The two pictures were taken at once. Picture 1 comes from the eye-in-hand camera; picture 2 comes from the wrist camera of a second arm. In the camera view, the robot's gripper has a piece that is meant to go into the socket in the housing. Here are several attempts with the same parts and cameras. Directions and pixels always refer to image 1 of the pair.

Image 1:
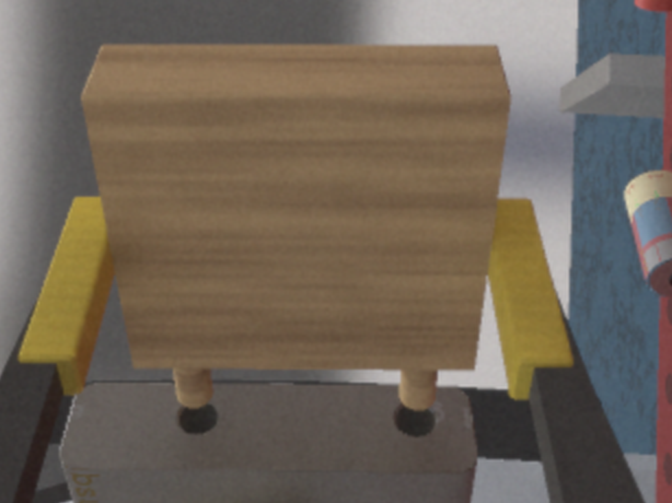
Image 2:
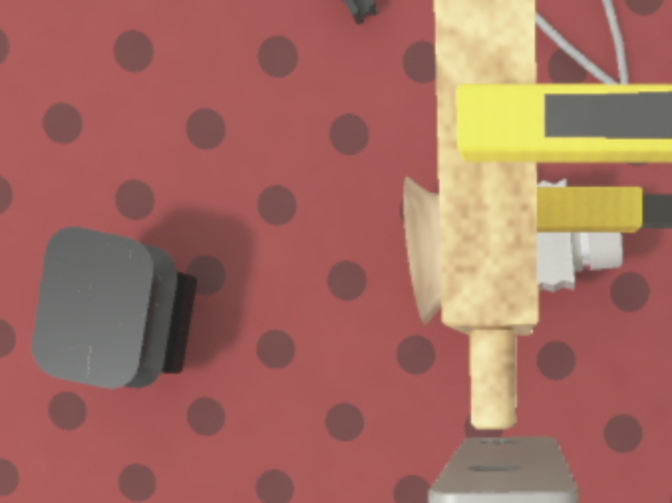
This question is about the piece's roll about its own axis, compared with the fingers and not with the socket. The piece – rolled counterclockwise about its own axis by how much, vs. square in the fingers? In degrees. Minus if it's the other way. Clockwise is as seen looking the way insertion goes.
0

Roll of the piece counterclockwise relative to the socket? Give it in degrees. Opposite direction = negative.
0

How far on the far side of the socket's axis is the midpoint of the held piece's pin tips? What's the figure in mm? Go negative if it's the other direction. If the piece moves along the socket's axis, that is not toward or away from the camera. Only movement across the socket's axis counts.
0
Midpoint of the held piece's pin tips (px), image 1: [306, 396]
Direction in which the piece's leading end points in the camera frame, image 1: [0.02, 0.81, 0.59]

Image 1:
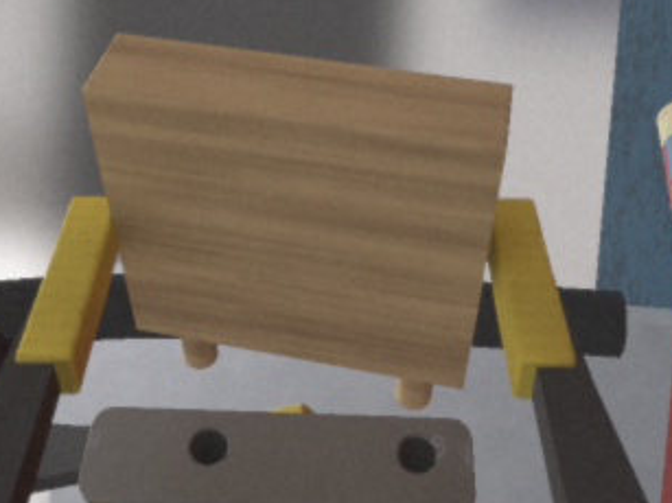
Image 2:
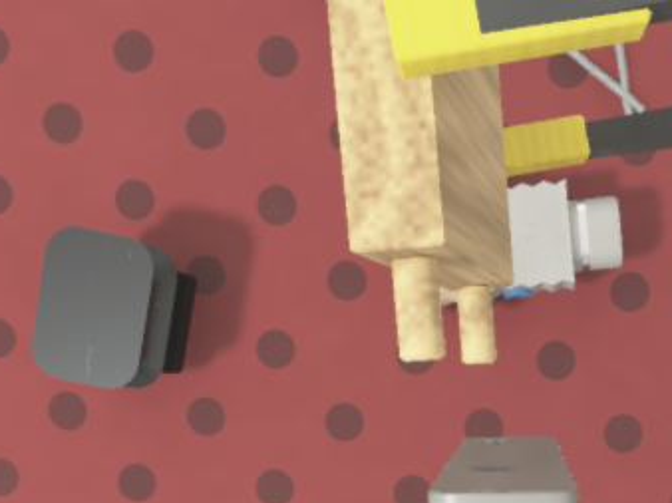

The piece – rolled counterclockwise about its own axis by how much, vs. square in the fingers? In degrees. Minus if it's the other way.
-11

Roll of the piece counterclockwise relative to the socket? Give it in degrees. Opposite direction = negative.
-9

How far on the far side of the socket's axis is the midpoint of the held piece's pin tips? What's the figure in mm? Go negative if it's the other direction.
7
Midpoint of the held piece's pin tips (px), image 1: [305, 375]
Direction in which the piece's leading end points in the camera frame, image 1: [0.01, 0.73, 0.68]
